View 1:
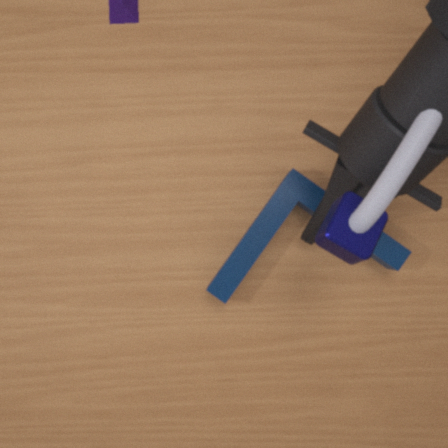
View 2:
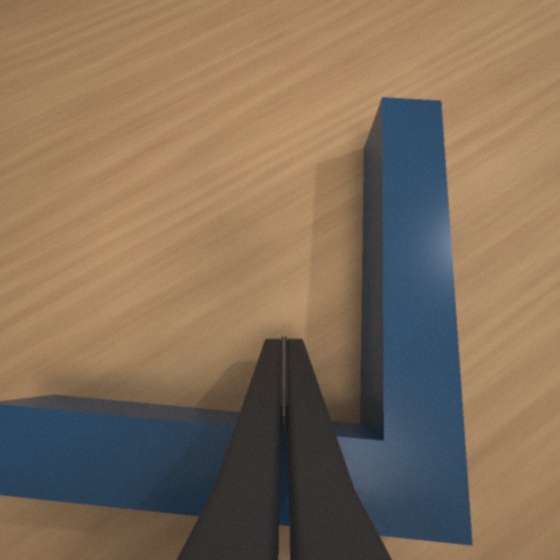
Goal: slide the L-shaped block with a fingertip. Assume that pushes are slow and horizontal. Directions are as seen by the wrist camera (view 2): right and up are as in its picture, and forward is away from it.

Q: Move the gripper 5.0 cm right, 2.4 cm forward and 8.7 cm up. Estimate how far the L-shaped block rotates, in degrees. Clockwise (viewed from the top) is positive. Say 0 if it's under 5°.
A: 9
